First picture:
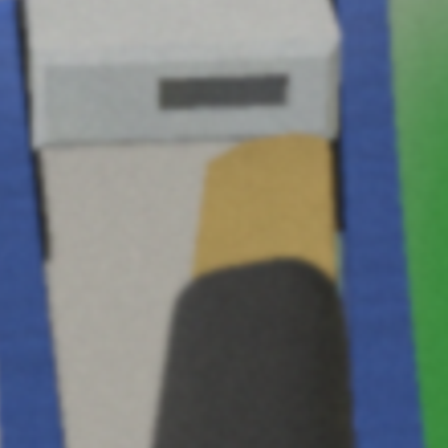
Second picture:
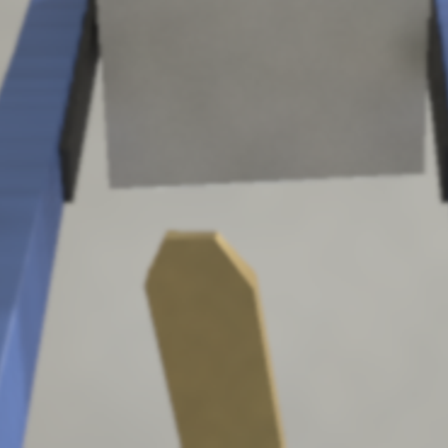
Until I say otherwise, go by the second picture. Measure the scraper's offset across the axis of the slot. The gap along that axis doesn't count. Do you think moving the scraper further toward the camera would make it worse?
Yes

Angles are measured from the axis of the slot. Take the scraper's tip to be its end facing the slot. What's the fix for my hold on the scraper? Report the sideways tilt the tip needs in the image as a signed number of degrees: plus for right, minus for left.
6°

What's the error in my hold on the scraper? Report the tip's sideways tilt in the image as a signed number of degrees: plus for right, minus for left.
-6°

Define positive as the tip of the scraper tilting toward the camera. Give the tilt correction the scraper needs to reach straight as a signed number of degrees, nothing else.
-9

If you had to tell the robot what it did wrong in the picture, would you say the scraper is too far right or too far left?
I'd say it's too far left.
